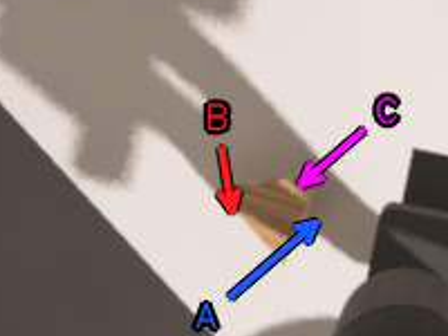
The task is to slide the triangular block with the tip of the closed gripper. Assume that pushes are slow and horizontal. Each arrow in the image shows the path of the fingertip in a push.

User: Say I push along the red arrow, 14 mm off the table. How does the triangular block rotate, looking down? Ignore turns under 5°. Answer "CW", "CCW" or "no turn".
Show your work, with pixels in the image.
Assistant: The push goes from [221, 148] to [231, 210].
In the image, it goes mostly down.
The center of mass is at [276, 207].
The push's line passes left of the center of mass.
Pushing down, left of the center of mass, turns it counterclockwise.
Answer: CCW
